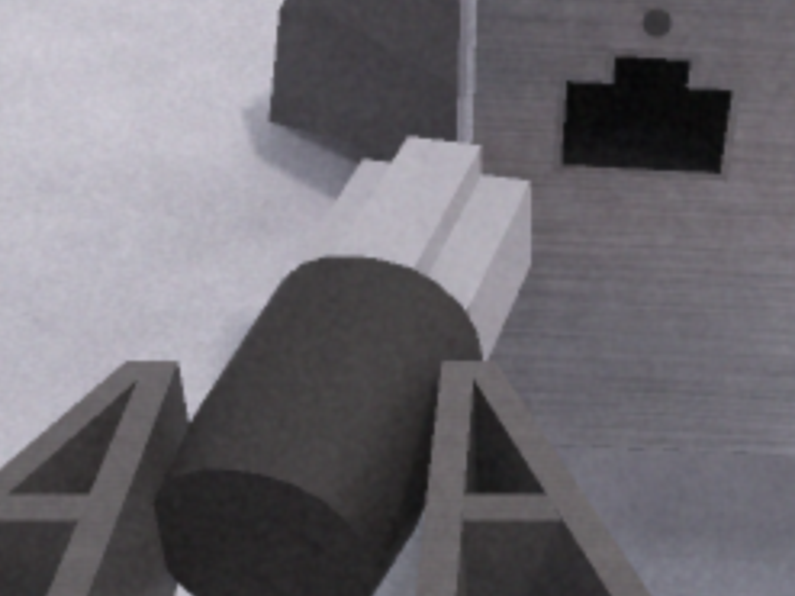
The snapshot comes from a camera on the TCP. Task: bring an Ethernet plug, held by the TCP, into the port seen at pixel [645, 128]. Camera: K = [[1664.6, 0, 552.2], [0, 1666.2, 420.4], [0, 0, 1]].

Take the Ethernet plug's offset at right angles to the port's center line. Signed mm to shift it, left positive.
-13.9 mm

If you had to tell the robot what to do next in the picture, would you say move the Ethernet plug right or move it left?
I'd say move it right.

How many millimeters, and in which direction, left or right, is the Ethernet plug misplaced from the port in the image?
13.9 mm, left

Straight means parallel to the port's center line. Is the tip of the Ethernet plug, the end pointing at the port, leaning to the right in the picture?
Yes

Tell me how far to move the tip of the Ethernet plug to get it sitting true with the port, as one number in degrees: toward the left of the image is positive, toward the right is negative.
14°

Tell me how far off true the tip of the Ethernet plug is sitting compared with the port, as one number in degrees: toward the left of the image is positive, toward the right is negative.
-14°

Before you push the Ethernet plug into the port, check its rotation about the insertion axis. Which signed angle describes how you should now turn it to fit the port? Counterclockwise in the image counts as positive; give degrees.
-3°

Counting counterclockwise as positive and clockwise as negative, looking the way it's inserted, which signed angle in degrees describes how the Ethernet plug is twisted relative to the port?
3°

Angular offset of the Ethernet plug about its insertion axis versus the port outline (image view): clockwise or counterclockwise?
counterclockwise
